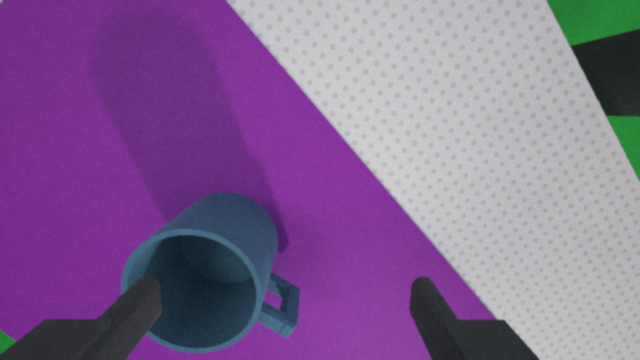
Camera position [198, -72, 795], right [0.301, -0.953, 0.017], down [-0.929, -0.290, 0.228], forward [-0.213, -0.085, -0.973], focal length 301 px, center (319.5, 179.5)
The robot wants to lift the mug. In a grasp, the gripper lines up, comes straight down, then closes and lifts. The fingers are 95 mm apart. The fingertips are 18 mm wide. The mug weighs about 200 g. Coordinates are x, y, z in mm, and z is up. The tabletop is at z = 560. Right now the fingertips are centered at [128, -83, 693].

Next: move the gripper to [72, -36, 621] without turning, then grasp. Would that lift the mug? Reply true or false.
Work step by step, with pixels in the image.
Open fingertips: [127, 283] and [276, 284]
Their height above the table: 61 mm
Way in: clear.
The fingers overlap it by 16 mm from their tips.
Width at the pads: 81 mm
Once gripped, the pads press on it head-on.
Weight: about 200 g
Center of mass: [223, 261], 4 mm horizontally from the middle of where it's gripped
The pads can hold that.
Answer: true
